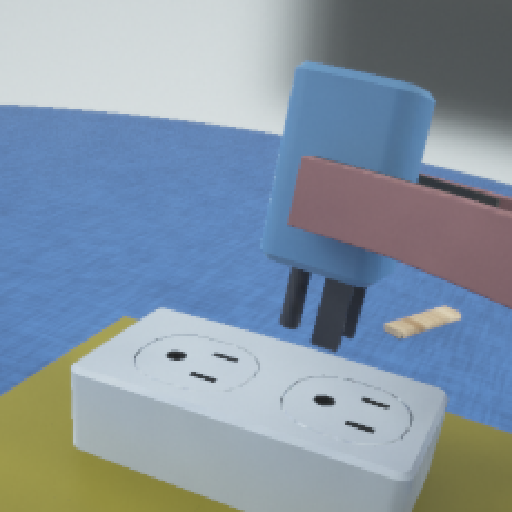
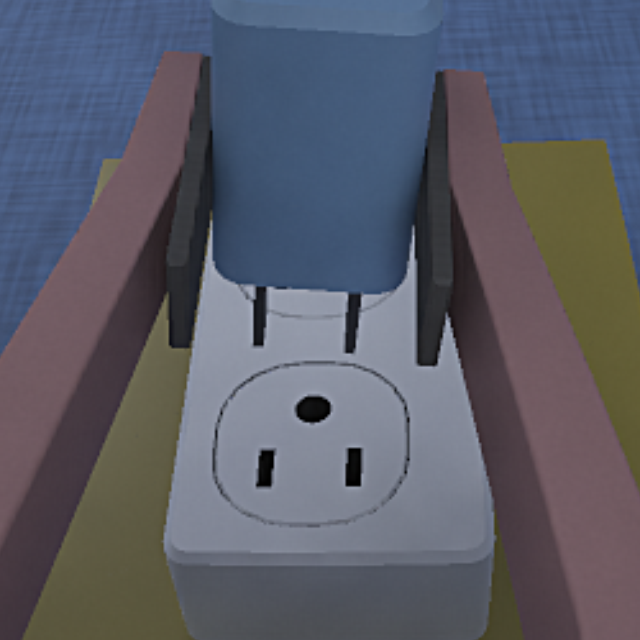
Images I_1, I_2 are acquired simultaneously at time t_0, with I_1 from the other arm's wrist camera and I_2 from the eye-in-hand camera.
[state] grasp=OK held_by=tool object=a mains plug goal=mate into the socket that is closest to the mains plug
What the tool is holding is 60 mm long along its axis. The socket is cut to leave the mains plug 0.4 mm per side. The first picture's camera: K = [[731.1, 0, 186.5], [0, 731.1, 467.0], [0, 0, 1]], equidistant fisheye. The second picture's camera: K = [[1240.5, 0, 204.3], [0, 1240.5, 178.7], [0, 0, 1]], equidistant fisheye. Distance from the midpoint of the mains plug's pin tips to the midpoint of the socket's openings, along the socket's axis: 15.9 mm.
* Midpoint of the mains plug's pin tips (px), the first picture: (312, 334)
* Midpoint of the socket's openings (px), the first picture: (347, 408)
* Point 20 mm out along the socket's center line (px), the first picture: (361, 331)
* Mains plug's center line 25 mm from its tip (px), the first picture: (336, 229)
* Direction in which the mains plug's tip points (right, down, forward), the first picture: [-0.16, 0.85, 0.50]
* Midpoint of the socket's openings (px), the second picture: (311, 439)
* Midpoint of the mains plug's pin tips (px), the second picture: (306, 308)
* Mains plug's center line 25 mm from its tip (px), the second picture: (316, 179)
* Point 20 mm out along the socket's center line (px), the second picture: (300, 347)
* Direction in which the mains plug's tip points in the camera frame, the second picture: [0.01, 0.74, 0.67]
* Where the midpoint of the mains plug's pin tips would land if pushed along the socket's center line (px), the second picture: (314, 381)
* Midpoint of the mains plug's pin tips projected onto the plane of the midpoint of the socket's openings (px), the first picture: (302, 394)
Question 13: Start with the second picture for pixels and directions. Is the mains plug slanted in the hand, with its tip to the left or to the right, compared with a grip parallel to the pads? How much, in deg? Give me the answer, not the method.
0 deg
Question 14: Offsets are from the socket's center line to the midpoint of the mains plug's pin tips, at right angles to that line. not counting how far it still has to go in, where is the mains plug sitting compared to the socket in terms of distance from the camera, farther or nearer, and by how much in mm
farther, 11.3 mm
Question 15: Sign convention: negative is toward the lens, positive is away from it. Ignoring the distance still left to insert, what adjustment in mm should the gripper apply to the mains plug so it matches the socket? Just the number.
-11.3
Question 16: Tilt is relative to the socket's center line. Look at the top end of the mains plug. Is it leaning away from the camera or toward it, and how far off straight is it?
Toward the camera, 4 degrees
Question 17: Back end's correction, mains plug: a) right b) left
b
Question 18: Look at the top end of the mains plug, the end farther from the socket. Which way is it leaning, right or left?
Right
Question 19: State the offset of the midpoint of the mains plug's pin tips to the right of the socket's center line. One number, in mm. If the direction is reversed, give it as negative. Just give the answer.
1.5
